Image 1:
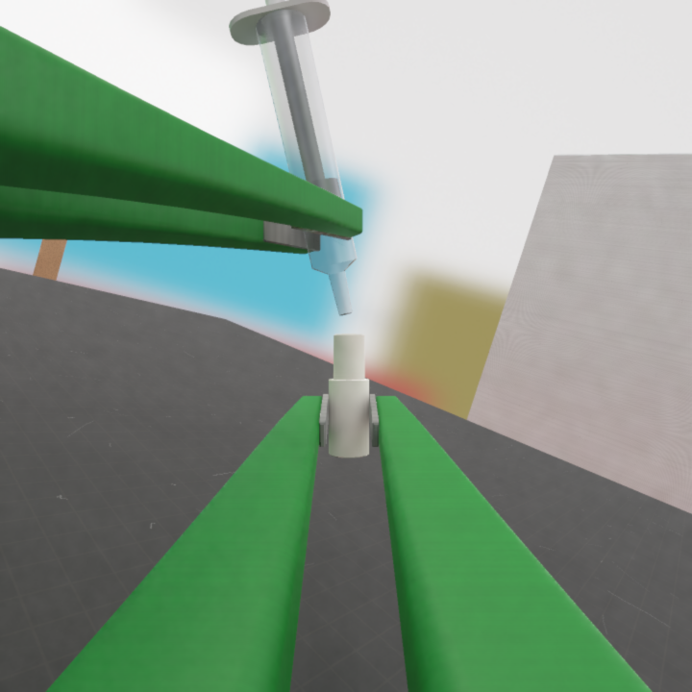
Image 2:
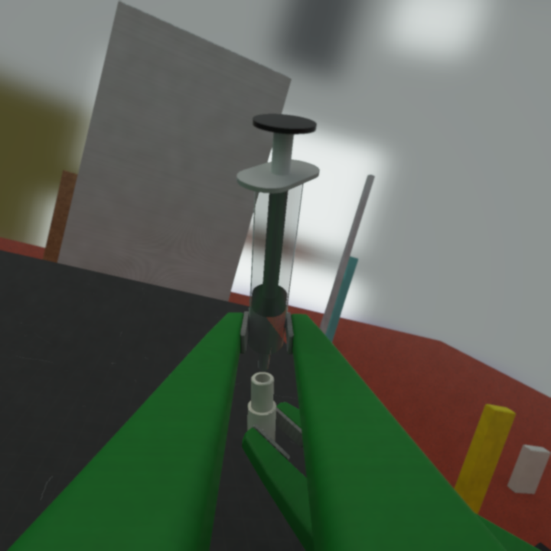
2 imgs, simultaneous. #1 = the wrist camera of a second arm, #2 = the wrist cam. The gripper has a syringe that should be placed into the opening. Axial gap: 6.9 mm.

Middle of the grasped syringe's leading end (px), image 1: (345, 314)
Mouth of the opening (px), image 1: (348, 334)
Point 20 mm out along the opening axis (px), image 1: (348, 276)
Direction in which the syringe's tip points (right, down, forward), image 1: [0.22, 0.96, 0.18]
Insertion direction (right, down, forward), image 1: [0.00, 1.00, -0.05]
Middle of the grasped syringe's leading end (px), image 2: (263, 366)
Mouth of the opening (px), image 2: (262, 378)
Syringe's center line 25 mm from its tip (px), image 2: (266, 327)
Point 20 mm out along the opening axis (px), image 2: (263, 339)
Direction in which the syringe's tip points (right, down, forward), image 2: [-0.08, 0.82, 0.57]
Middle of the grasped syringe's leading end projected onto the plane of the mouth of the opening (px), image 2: (263, 379)
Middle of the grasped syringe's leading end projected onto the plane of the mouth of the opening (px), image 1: (345, 334)
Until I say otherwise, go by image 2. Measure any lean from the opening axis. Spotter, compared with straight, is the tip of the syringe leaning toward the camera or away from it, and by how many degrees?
Away from the camera, 18°
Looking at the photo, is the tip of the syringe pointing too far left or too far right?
It's pointing too far left.
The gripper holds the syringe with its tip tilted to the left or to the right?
The tip is tilted to the left.
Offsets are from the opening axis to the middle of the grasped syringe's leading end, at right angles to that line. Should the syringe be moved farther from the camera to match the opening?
Yes
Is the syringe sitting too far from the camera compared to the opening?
No
